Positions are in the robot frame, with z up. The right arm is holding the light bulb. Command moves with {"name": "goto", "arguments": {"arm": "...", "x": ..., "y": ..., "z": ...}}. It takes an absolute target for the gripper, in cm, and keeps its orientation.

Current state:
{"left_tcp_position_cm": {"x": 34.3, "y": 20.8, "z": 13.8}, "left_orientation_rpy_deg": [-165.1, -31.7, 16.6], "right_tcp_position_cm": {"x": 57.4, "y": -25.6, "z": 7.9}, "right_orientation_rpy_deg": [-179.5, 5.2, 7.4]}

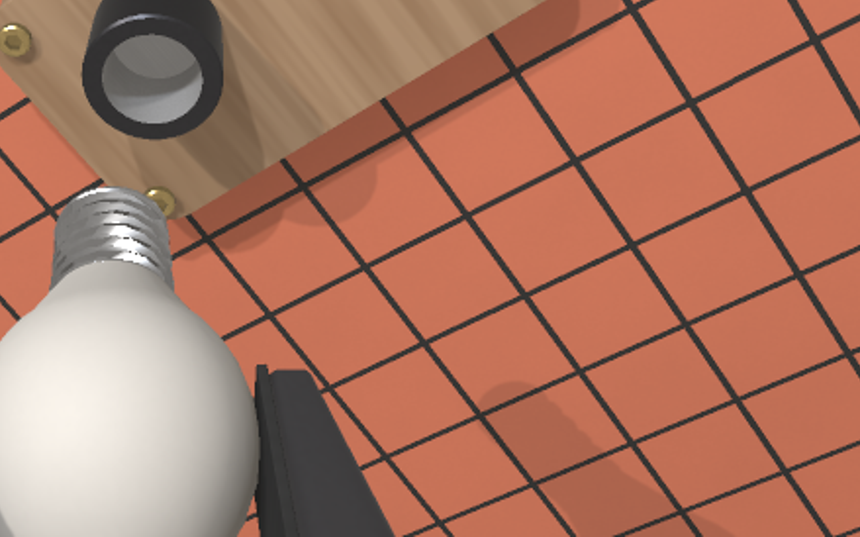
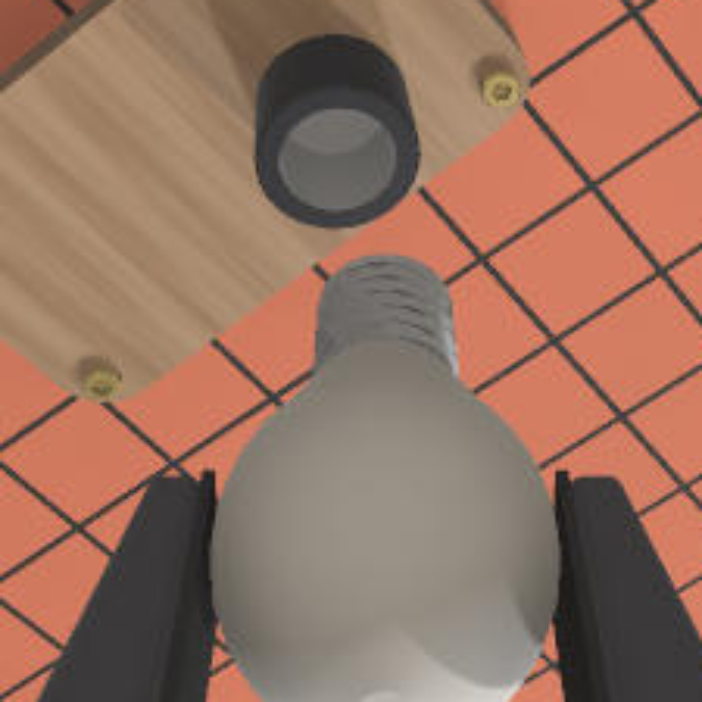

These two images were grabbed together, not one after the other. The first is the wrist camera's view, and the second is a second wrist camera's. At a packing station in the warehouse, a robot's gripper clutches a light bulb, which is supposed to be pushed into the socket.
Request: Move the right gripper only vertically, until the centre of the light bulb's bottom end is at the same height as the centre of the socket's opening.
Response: {"name": "goto", "arguments": {"arm": "right", "x": 57.4, "y": -25.6, "z": 4.6}}
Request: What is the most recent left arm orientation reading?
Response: [-165.1, -31.7, 16.6]
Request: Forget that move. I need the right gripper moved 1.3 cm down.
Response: {"name": "goto", "arguments": {"arm": "right", "x": 57.4, "y": -25.6, "z": 6.6}}
